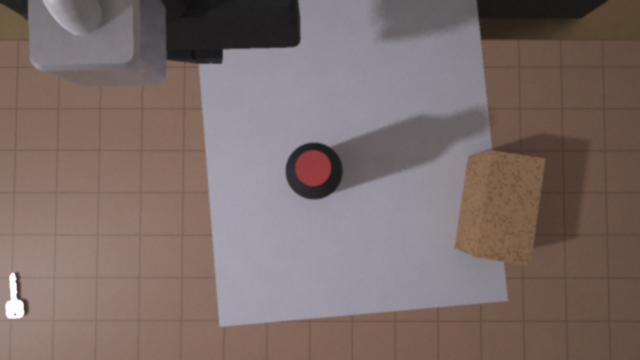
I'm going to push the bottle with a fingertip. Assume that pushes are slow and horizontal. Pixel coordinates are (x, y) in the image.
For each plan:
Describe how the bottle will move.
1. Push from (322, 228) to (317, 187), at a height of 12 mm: It slides along, and stays upright.
